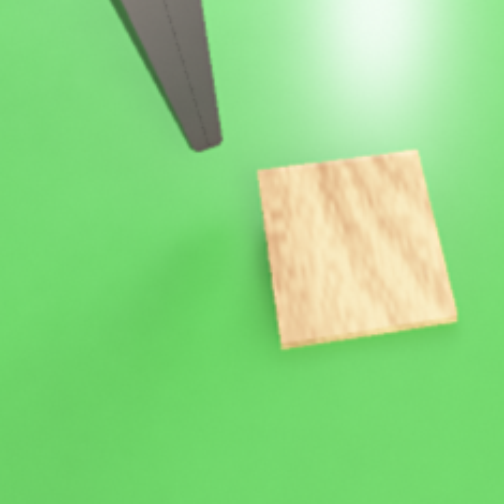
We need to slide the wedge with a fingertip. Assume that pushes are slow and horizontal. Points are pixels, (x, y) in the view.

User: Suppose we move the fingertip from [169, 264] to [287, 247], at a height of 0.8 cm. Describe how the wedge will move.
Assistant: It slides along with almost no turn.
